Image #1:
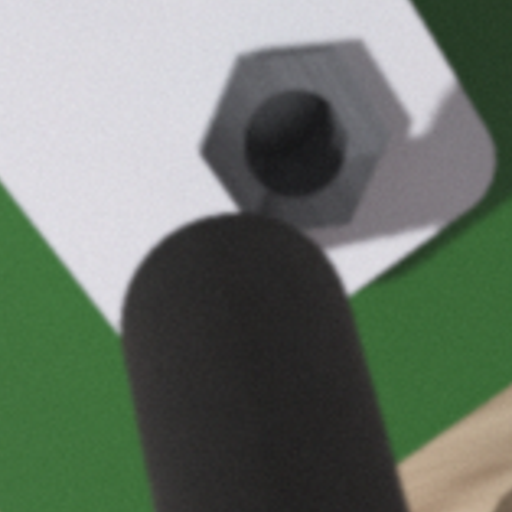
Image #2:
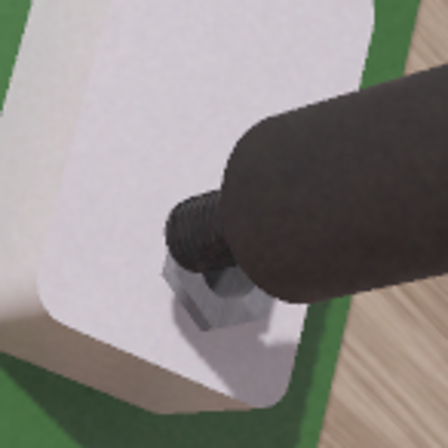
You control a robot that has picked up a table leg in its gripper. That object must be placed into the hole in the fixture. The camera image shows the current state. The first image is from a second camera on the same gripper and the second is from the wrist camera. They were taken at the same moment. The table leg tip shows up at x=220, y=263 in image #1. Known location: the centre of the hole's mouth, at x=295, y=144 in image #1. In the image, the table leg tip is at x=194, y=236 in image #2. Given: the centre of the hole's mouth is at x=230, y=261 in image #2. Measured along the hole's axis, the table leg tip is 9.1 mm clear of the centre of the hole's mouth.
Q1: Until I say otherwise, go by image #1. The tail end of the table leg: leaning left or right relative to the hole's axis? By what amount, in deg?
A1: Left, 1°
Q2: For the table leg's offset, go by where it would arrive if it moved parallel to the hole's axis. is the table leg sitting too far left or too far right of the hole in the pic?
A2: too far left
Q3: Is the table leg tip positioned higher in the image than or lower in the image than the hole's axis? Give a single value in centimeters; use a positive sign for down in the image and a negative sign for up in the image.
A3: 1.0
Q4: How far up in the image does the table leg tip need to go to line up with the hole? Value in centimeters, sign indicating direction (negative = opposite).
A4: 1.0
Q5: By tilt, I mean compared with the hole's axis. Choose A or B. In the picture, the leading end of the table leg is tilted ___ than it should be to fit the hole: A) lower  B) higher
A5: B
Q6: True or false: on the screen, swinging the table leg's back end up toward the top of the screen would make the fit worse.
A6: False
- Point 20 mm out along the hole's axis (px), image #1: x=321, y=186
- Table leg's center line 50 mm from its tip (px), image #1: x=265, y=446
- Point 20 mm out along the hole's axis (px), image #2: x=327, y=240
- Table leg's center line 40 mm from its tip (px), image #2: x=414, y=179
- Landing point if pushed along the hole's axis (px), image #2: x=153, y=246
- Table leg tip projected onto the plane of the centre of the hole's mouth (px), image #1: x=213, y=241
